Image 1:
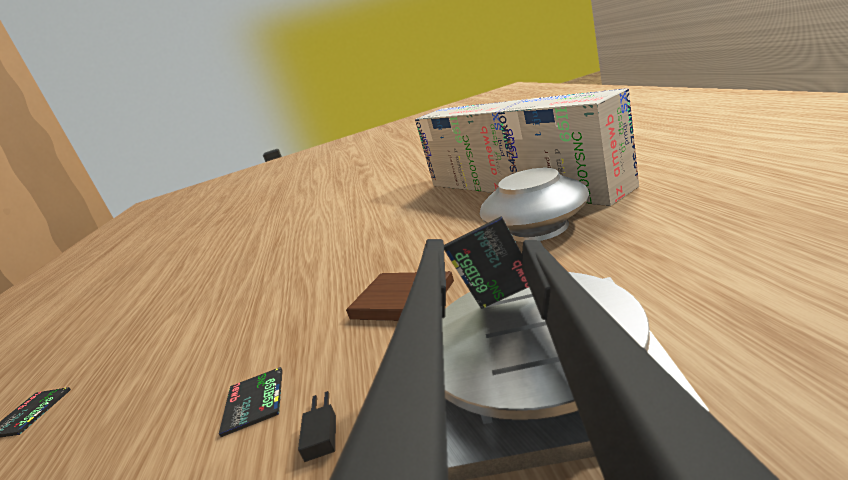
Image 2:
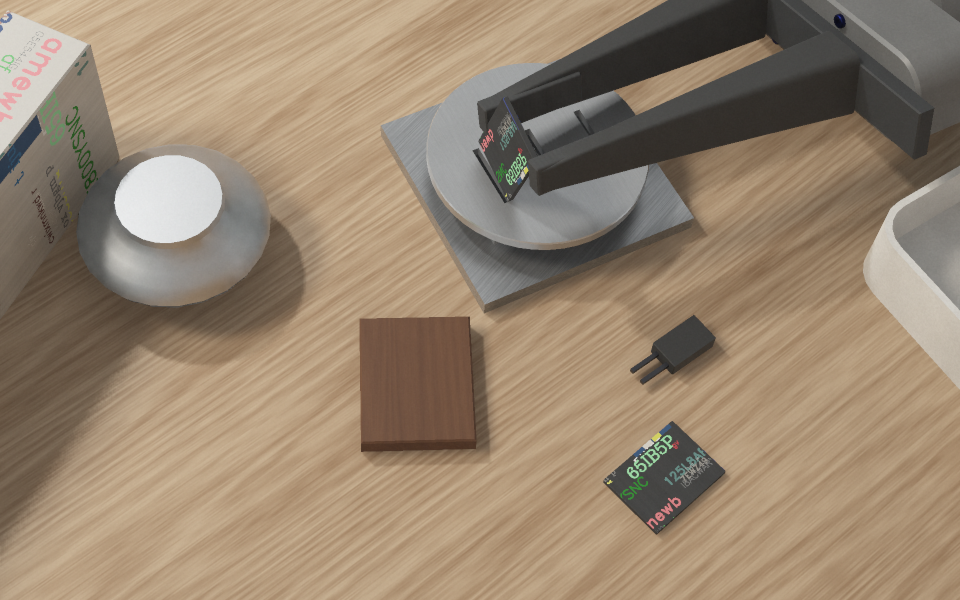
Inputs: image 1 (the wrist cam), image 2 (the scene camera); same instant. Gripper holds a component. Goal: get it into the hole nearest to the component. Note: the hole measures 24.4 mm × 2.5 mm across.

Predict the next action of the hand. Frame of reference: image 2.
Tilt the component's tail end 12 degrees to the left and 9 degrees further from the camera, pivoting on its lower end. Move the component 1.2 mm to the left. Then push it straight in.
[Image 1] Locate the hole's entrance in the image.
(511, 300)
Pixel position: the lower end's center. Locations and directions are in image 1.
(508, 295)
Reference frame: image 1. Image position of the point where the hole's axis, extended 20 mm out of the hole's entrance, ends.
(500, 255)
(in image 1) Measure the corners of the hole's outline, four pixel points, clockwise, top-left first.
(480, 305), (541, 291), (542, 294), (481, 308)
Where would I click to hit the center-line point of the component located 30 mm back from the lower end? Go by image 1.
(474, 236)
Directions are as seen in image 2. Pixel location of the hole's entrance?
(491, 175)
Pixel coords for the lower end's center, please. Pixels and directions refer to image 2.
(495, 170)
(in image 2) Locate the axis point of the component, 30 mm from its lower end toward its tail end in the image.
(519, 131)
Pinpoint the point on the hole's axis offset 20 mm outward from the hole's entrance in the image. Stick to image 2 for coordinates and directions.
(494, 140)
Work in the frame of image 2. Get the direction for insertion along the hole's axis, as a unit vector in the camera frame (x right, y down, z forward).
[-0.05, 0.51, 0.86]
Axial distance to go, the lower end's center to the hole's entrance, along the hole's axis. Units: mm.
3.0 mm
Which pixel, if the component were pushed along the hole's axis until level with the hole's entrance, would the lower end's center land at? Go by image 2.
(494, 175)
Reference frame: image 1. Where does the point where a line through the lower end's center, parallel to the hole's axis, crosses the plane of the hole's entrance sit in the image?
(510, 301)
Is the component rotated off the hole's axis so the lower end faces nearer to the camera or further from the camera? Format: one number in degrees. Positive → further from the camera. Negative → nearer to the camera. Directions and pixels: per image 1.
6
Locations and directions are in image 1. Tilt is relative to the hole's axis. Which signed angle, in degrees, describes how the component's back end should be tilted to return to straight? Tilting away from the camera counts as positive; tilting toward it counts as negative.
+6°
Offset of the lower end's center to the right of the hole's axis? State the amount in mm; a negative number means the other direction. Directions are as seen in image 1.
-0.6
